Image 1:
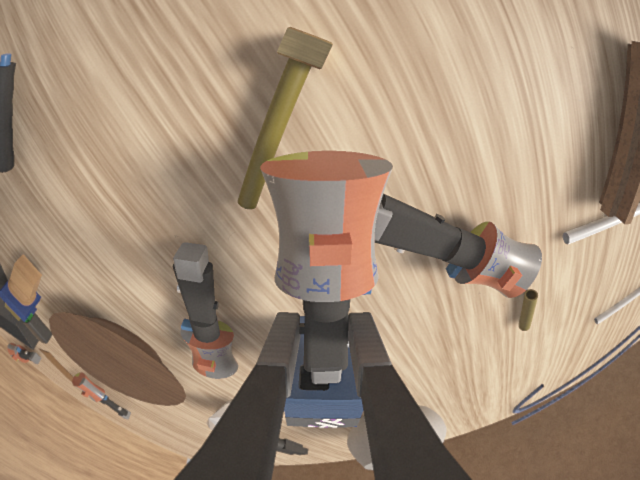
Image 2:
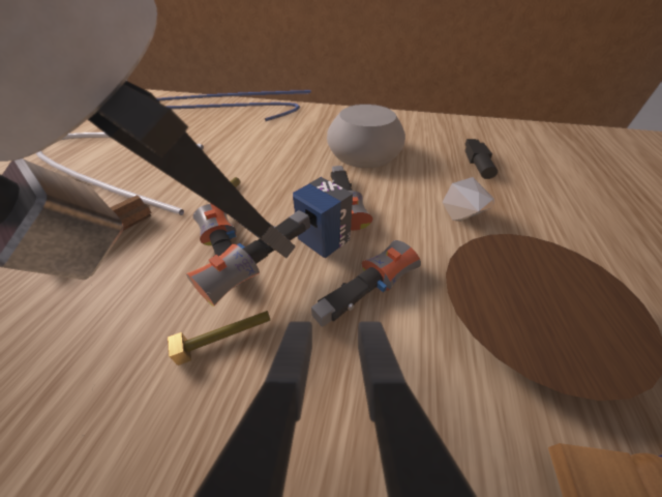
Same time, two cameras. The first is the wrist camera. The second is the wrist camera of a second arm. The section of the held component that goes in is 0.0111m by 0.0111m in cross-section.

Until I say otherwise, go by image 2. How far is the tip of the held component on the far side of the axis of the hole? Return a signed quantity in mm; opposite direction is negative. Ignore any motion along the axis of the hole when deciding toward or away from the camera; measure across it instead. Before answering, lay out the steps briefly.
Image 2: tip at (304, 218), hole at (311, 218)
Image 1: tip at (325, 371), hole at (314, 377)
Let g be the gap along the axis, d the offset away from image 2's camera, and s the offset downward in image 2
s ≈ -2.3 mm
In image 2 it looks 4.0 mm out along the axis: 0.86 g + 0.5 d = 4.0
In image 1 it looks 4.4 mm across the axis (right is positive): 0.68 d - 0.73 s = 4.4
Solving: g = 2.3 mm, d = 4.0 mm
Final answer: +4.0

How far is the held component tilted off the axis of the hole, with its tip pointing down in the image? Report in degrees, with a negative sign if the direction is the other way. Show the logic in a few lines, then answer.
Tip at (304, 218)
50 mm back along its center line: (247, 257)
If it were straight, that would be at (245, 255)
The difference has a component of 2.5 px down in the image
At about 1.61 px/mm, that's 2.5 / 1.61 = 1.6 mm
Its tail end leans asin(1.6 / 50) = 2° that way, so its tip points up in the image
Final answer: -2

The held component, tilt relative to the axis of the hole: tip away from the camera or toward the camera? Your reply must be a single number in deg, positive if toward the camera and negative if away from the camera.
-1

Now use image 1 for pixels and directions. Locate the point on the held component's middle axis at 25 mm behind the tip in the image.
(326, 335)

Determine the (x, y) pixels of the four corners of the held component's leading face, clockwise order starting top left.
(311, 361), (337, 360), (340, 382), (312, 383)

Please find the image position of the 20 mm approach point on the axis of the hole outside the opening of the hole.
(314, 350)

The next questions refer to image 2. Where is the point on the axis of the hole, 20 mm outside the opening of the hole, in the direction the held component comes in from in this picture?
(289, 232)

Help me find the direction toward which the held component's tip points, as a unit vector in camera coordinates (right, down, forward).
[0.67, -0.54, 0.51]

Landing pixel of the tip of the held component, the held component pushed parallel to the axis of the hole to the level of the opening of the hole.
(307, 217)

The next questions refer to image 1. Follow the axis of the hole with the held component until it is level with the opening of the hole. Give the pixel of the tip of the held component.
(325, 374)

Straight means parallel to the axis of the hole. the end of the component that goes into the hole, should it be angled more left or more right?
left

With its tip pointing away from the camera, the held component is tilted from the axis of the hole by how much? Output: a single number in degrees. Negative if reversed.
0

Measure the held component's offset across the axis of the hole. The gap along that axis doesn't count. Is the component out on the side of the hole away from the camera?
Yes

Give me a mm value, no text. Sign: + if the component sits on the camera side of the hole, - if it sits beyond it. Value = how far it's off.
-1.6
